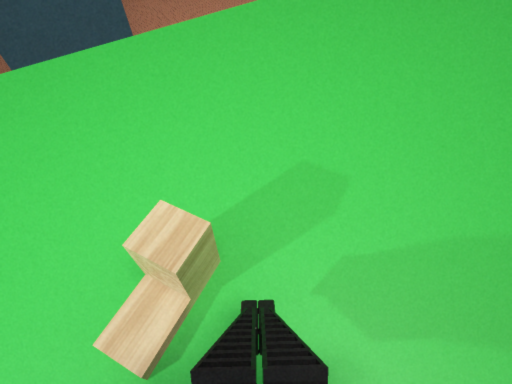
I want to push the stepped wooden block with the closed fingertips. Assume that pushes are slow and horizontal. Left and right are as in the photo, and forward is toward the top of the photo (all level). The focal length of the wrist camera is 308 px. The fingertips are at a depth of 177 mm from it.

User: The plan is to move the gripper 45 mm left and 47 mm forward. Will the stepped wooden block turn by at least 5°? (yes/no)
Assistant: yes
